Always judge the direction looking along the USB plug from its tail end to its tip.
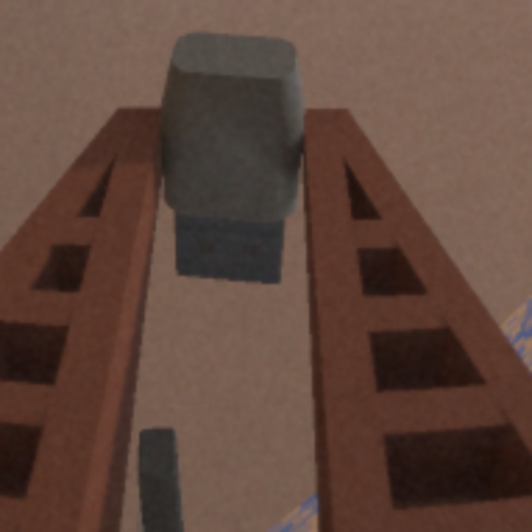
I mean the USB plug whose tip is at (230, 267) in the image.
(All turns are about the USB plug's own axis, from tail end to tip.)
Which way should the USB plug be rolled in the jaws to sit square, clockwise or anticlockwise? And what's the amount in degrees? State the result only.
anticlockwise, 4 deg

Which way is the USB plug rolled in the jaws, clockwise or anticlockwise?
clockwise
